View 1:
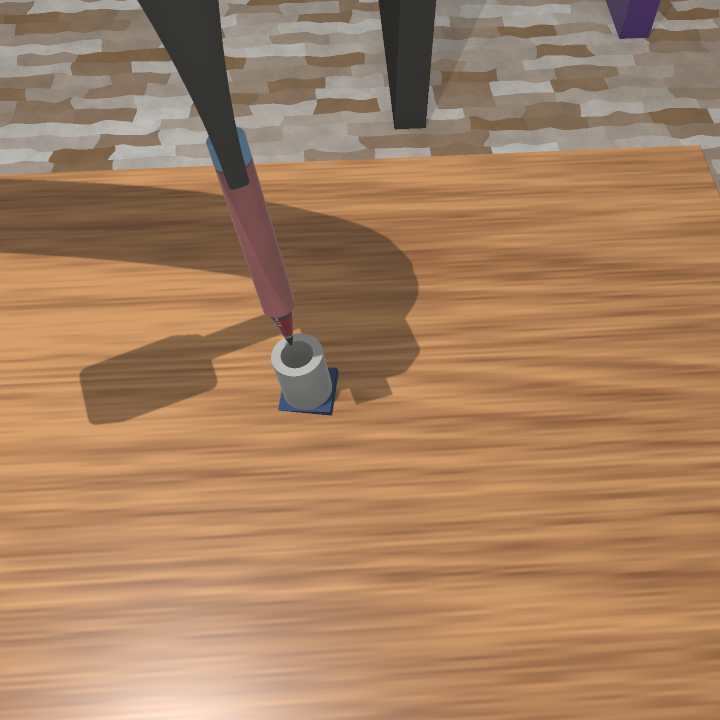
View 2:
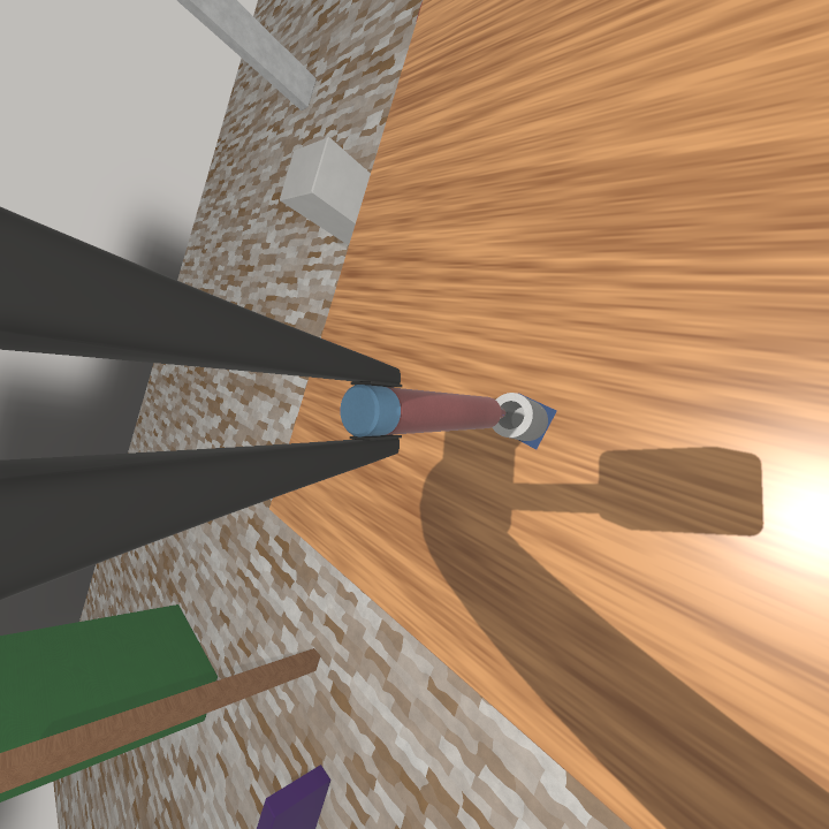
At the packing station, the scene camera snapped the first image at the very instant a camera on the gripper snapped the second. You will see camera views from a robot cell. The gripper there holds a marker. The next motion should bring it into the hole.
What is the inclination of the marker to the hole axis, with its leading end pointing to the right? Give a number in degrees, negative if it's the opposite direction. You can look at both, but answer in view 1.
0

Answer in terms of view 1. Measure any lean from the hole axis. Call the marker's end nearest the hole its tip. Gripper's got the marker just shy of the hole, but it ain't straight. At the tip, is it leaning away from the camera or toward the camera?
Toward

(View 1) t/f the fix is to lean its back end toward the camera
true

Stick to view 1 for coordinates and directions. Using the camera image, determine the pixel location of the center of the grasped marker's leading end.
(291, 344)

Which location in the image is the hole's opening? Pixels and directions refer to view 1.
(296, 354)

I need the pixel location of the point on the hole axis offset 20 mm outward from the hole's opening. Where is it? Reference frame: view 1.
(290, 333)

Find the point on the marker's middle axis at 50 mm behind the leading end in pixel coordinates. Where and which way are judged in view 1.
(270, 279)

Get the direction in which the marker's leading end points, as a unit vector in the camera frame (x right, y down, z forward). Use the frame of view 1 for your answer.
[0.15, 0.65, 0.74]

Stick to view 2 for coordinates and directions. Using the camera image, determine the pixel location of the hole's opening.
(510, 415)

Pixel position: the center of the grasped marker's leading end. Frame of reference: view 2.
(506, 412)

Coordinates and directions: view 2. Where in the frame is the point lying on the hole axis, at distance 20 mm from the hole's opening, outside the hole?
(498, 411)

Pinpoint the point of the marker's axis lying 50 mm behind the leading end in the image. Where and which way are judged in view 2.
(471, 412)

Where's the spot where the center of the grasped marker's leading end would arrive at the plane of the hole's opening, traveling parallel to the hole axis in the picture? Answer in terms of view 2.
(512, 414)

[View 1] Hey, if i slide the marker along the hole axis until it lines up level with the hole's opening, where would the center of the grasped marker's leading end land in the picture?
(294, 355)
